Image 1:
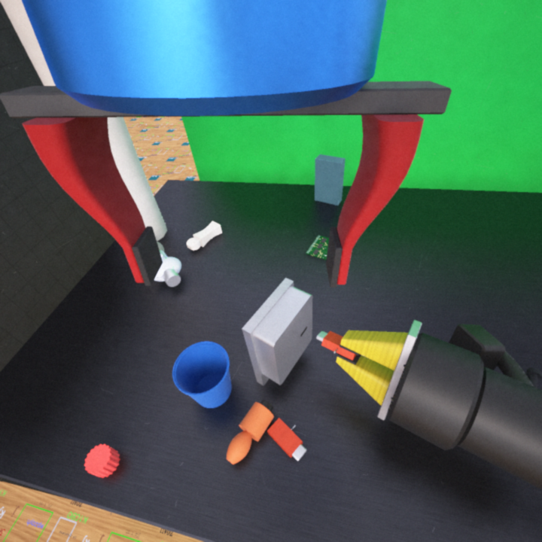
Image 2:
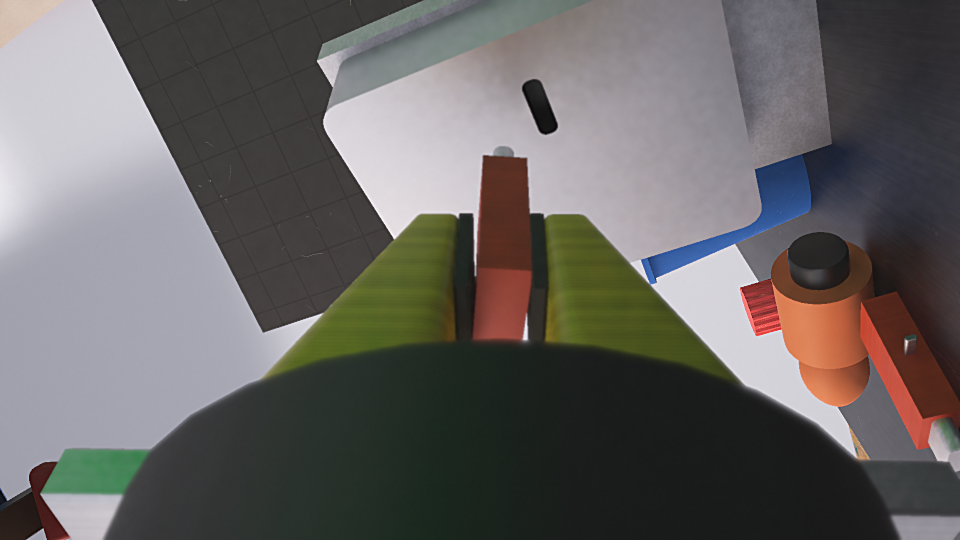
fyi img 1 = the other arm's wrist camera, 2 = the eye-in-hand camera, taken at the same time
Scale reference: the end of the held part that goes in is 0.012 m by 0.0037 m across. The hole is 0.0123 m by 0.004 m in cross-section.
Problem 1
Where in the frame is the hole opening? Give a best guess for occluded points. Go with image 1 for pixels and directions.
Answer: (303, 331)

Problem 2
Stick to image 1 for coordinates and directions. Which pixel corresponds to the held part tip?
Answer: (319, 334)

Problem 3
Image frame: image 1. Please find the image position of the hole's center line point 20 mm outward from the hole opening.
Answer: (322, 341)

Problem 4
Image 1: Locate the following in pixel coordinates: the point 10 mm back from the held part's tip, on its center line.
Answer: (329, 339)

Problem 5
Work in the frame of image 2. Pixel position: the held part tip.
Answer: (501, 173)

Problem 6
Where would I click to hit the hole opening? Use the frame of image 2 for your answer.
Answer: (540, 107)

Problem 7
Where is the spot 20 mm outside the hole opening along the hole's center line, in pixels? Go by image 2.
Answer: (549, 164)

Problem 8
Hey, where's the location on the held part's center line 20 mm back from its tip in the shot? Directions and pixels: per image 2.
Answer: (501, 243)

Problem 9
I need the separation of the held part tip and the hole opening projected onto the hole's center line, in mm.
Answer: 16.5

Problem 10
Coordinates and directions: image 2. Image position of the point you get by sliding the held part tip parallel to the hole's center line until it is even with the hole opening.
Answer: (498, 127)

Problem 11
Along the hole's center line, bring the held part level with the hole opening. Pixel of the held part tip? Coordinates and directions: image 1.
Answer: (303, 326)

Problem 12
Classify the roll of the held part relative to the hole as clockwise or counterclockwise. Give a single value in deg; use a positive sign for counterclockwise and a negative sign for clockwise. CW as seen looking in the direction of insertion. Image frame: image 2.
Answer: -26

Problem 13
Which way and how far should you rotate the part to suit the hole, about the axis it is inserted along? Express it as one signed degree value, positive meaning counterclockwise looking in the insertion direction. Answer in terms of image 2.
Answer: +26°

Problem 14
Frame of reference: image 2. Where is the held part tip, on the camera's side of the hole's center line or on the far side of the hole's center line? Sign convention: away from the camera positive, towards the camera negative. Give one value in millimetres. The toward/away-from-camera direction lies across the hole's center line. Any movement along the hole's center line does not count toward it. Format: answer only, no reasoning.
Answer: 3.0

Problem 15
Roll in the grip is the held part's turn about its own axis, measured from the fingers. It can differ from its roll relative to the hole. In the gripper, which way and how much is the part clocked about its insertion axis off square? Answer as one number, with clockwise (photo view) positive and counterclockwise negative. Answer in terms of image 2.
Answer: 4°

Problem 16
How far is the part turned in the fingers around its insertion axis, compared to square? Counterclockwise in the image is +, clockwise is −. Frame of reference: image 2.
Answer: -4°

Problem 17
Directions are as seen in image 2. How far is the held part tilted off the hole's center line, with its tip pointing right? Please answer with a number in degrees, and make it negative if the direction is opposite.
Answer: 2

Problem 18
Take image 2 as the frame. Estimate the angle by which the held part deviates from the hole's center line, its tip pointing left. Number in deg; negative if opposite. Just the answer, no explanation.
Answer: -2
